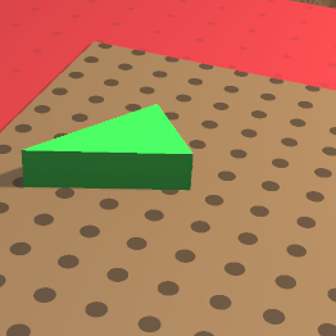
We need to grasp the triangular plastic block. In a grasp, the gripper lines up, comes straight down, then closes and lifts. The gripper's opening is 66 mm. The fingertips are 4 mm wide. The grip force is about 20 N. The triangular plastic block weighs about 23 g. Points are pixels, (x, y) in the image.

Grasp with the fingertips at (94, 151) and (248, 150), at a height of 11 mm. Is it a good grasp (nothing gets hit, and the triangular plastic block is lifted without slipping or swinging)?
No.
